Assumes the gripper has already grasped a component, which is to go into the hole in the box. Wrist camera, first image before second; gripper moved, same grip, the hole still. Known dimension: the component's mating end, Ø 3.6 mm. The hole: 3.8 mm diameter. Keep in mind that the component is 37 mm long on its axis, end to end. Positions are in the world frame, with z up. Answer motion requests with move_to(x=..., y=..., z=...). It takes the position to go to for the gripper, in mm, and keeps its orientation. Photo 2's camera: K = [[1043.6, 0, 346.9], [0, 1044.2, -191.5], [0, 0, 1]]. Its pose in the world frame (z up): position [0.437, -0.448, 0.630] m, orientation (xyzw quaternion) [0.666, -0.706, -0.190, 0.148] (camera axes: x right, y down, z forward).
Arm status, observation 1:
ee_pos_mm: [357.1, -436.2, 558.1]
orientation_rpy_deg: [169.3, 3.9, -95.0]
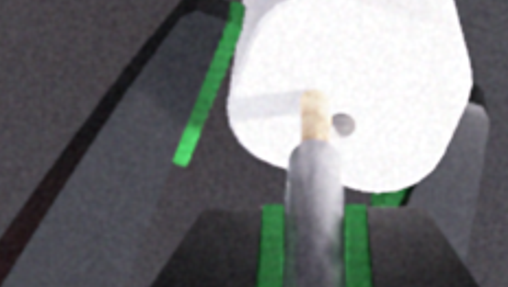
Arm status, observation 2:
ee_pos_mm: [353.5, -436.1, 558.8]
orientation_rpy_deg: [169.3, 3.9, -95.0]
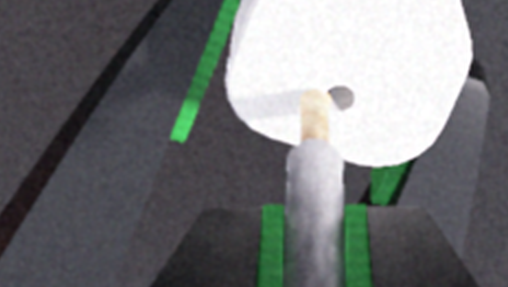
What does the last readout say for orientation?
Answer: [169.3, 3.9, -95.0]
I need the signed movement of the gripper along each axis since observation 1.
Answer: [-3.6, 0.1, 0.7]
